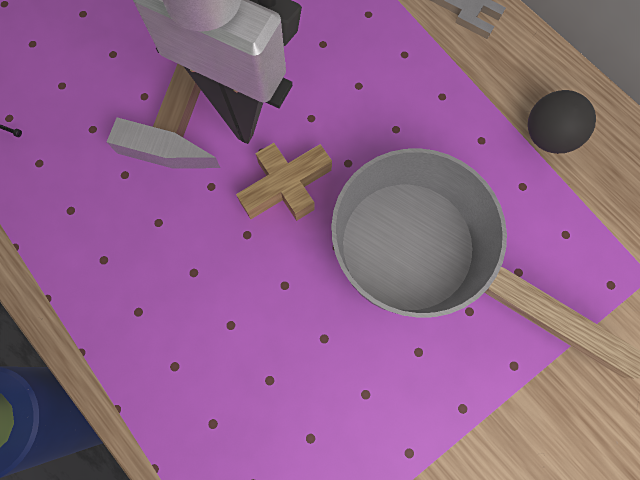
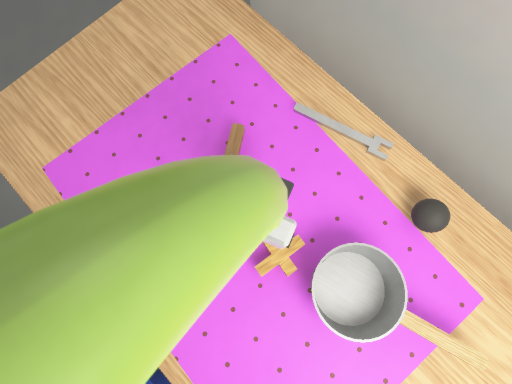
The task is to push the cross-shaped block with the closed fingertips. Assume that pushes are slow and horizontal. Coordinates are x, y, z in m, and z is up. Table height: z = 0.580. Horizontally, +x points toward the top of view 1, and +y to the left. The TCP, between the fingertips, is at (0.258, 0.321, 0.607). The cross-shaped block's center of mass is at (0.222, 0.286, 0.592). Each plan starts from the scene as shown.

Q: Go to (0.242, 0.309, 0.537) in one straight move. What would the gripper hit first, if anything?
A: The cross-shaped block

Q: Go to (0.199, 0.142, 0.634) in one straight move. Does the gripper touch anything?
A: Yes.

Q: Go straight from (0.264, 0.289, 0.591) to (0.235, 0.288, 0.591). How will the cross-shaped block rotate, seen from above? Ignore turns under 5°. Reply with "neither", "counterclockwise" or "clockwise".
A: counterclockwise
